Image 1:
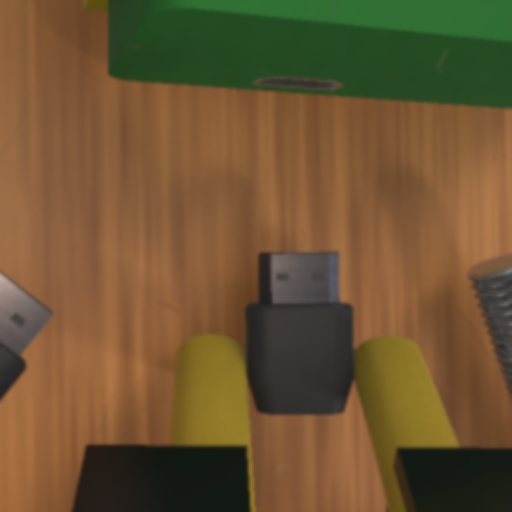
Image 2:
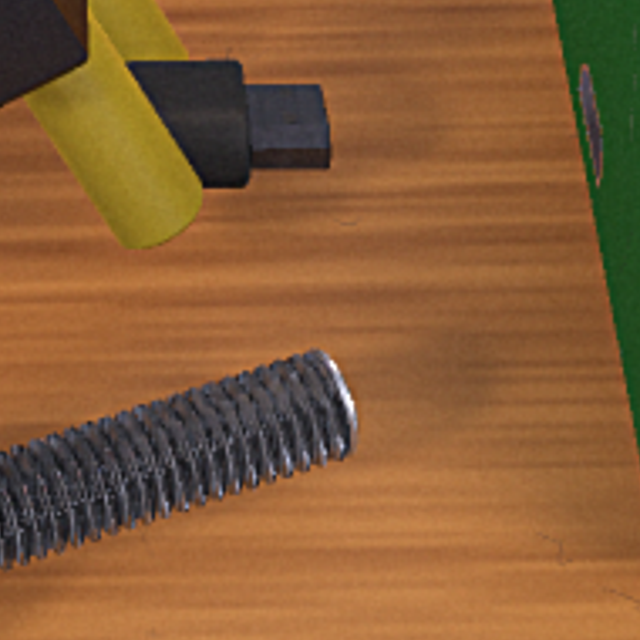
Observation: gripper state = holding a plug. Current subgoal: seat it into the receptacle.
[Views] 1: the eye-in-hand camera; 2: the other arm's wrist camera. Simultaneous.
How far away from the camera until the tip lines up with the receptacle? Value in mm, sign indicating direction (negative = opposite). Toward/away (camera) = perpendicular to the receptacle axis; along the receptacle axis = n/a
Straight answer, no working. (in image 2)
-0.2
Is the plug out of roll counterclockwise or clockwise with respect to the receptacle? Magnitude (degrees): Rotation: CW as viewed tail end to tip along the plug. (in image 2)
18° counterclockwise
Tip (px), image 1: [298, 252]
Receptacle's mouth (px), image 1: [300, 83]
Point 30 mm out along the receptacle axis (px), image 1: [299, 254]
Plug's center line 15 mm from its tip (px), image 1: [299, 338]
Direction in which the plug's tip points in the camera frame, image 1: [-0.01, -1.00, 0.01]
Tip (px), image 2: [325, 121]
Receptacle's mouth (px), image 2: [591, 118]
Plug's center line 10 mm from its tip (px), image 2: [236, 122]
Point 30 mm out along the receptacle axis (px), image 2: [321, 121]
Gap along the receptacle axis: 29.6 mm
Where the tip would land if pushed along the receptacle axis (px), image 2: [591, 119]
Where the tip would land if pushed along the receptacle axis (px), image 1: [299, 83]
